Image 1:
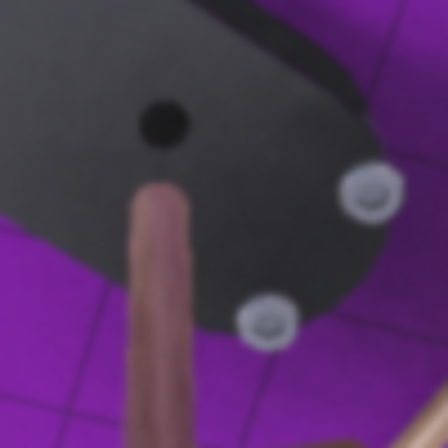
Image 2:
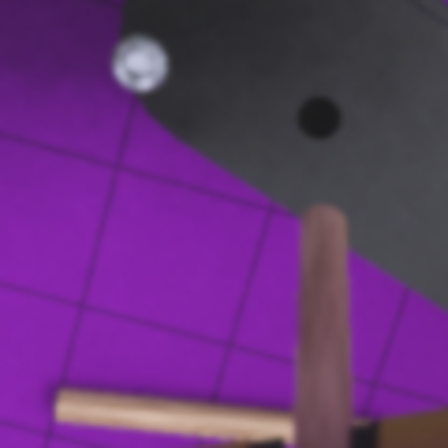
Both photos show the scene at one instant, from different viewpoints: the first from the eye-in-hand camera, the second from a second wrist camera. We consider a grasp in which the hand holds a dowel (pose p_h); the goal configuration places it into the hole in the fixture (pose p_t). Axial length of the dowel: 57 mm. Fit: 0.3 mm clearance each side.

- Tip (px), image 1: (160, 208)
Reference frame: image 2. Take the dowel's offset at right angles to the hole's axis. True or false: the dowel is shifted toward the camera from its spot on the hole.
False
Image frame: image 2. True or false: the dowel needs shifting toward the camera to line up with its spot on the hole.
True
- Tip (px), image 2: (323, 226)
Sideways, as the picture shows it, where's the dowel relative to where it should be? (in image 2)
Too far right
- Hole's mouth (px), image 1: (164, 124)
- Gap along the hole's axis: 25.6 mm
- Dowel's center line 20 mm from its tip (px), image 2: (323, 319)
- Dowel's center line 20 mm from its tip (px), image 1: (159, 318)
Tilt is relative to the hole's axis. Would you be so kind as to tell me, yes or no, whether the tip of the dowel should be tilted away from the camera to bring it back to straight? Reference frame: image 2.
Yes
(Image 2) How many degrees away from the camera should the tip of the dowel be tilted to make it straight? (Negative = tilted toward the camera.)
2°
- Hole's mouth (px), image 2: (319, 118)
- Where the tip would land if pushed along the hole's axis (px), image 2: (325, 143)
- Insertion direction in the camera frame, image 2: [0.01, -0.37, 0.93]
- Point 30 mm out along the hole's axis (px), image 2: (315, 214)
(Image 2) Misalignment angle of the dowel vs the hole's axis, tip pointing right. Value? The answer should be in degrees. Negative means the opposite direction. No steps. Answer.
-1
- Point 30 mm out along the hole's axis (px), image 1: (169, 265)
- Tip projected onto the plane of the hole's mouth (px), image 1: (157, 95)
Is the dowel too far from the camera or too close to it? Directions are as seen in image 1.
Too close to the camera, by 2.9 mm.
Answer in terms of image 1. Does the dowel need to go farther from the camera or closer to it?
Farther from the camera, by 2.9 mm.
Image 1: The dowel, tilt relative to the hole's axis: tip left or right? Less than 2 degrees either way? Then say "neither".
neither
